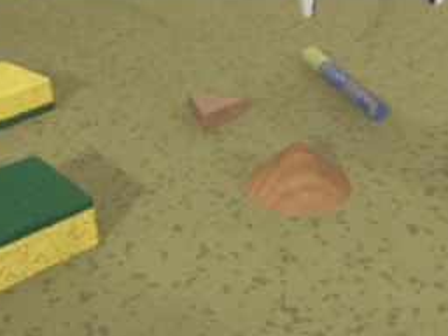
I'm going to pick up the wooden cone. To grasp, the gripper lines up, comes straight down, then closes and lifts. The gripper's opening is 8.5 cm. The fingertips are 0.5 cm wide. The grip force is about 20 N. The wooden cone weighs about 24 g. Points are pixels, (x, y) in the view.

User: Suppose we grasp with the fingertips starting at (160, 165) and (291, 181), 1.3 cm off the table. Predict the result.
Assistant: A finger hits the wooden cone on the way in.
